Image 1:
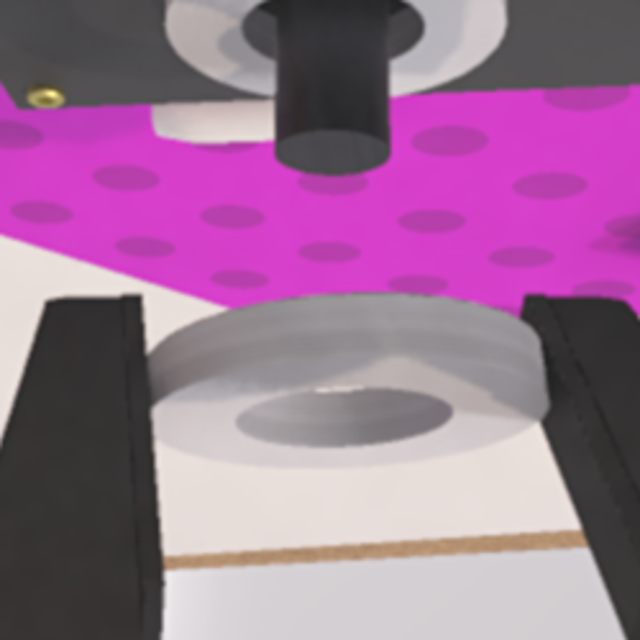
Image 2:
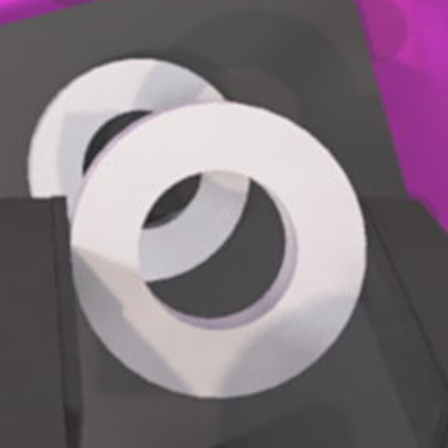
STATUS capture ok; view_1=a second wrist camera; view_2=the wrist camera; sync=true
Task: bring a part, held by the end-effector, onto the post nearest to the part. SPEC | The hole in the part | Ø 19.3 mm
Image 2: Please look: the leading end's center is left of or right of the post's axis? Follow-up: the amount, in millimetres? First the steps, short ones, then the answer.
Leading end at (209, 242), post at (162, 174)
Gap along the axis ≈ 23.4 mm
Pushed straight on, it lands at (166, 222)
Its miss has a component of 3.9 px right
Scale that way ≈ 6.71 px/mm
Offset = 3.9 / 6.71 = 0.6 mm
Final answer: right, 0.6 mm
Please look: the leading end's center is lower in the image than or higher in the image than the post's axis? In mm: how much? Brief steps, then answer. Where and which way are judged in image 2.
Leading end at (209, 242), post at (162, 174)
Gap along the axis ≈ 23.4 mm
Pushed straight on, it lands at (166, 222)
Its miss has a component of 47.9 px down in the image
Scale that way ≈ 6.85 px/mm
Offset = 47.9 / 6.85 = 7.0 mm
Final answer: lower, 7.0 mm
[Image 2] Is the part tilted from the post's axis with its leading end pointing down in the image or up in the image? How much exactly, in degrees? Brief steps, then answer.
Leading end at (209, 242)
10 mm back along its center line: (225, 257)
If it were straight, that would be at (232, 252)
The difference has a component of 4.7 px down in the image
At about 8.71 px/mm, that's 4.7 / 8.71 = 0.5 mm
Its back end leans asin(0.5 / 10) = 3° that way, so its leading end points up in the image
Final answer: up, 3°
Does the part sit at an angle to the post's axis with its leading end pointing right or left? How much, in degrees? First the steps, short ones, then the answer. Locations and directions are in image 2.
Leading end at (209, 242)
10 mm back along its center line: (225, 257)
If it were straight, that would be at (232, 252)
The difference has a component of 6.8 px left
At about 8.47 px/mm, that's 6.8 / 8.47 = 0.8 mm
Its back end leans asin(0.8 / 10) = 5° that way, so its leading end points right
Final answer: right, 5°
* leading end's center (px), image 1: (337, 359)
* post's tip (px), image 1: (331, 154)
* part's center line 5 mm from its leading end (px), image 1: (342, 413)
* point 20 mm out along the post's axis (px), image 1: (331, 344)
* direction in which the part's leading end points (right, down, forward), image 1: [0.00, -0.88, 0.47]
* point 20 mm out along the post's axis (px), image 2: (197, 184)
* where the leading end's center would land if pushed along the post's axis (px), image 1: (338, 125)
